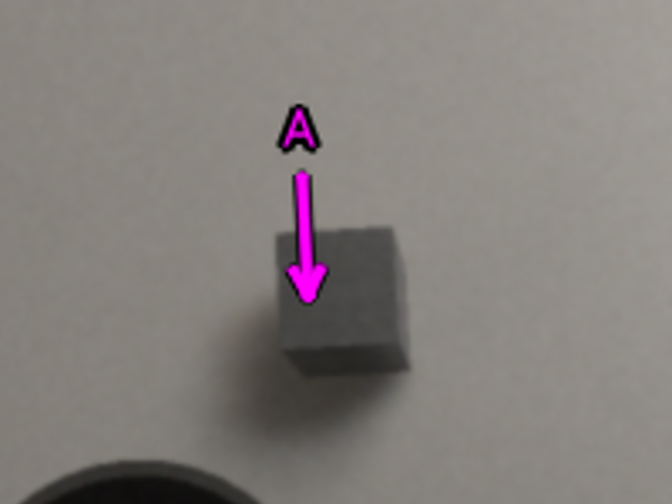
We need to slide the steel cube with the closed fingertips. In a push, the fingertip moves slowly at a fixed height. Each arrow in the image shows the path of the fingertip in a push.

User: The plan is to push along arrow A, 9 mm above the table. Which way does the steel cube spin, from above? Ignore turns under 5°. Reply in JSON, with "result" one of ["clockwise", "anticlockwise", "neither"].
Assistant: {"result": "anticlockwise"}
